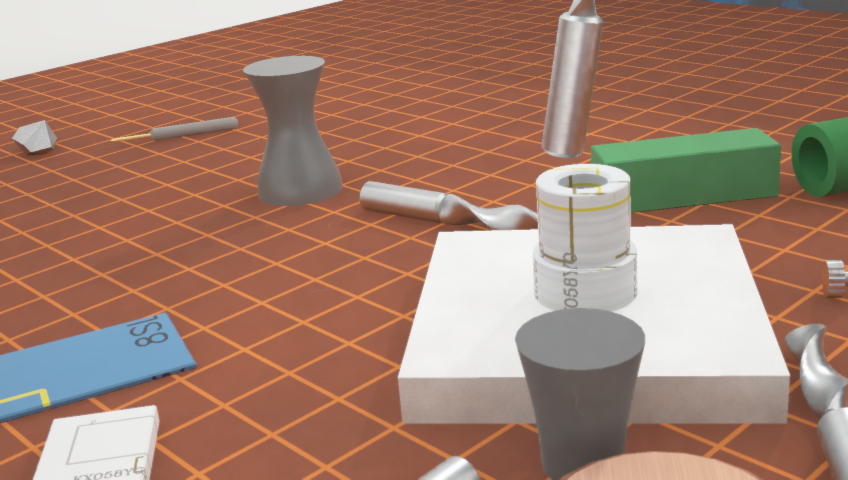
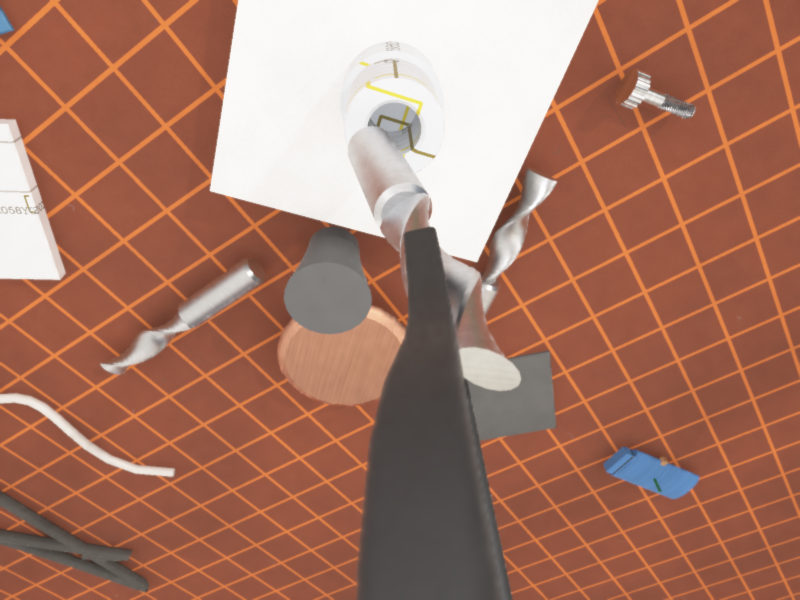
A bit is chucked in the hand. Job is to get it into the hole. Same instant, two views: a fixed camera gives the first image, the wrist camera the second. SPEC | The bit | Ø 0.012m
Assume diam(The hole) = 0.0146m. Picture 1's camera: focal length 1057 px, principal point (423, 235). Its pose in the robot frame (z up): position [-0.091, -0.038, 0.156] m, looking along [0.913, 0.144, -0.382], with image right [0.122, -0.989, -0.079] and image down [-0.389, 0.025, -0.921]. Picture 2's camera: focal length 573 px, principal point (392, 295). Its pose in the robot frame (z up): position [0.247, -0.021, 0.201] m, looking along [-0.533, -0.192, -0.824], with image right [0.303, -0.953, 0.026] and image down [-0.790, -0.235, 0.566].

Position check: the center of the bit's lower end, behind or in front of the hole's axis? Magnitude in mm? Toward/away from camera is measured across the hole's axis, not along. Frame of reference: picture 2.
1 mm behind
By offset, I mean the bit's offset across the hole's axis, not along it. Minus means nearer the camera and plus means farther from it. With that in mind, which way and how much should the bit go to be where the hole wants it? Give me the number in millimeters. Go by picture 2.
-1 mm
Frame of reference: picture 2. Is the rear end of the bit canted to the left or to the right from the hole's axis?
right
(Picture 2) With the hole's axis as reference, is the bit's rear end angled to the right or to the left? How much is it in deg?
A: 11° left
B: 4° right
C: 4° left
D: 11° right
D
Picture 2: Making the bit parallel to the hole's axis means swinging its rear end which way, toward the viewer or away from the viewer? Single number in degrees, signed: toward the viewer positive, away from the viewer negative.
-1
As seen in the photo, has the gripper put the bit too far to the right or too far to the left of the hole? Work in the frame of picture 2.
It has put it too far to the left.
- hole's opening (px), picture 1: (582, 178)
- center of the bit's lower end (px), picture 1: (561, 153)
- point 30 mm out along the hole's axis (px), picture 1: (580, 77)
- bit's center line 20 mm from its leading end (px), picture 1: (572, 83)
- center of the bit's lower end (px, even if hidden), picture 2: (370, 148)
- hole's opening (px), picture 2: (394, 131)
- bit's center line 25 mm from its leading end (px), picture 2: (390, 186)
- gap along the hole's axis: 9 mm
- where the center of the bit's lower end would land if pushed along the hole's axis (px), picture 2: (370, 136)
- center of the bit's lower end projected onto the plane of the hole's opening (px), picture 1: (562, 183)
